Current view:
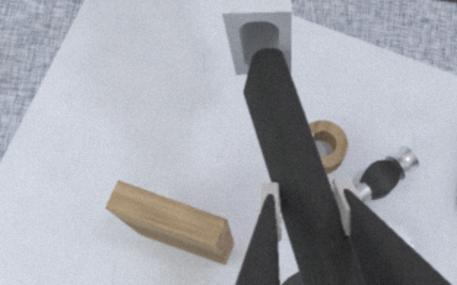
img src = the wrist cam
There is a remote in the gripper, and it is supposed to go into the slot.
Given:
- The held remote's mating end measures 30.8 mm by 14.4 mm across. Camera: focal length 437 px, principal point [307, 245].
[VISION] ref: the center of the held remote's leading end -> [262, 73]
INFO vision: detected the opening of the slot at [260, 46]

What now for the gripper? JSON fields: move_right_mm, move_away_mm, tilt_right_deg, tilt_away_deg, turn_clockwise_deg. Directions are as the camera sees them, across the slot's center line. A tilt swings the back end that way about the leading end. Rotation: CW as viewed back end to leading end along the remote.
{"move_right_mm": -0.1, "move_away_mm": -13.1, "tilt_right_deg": -13, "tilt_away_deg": 10, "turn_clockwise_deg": -18}
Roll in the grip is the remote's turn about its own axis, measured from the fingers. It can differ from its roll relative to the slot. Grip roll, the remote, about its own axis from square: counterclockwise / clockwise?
Clockwise
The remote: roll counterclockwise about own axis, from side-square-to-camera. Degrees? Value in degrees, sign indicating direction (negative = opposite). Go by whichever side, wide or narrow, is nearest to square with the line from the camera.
-26
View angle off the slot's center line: 57 degrees
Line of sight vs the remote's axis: 51 degrees
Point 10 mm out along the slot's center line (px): [261, 69]
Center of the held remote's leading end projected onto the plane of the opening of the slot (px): [261, 64]
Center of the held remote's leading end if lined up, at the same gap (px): [261, 56]
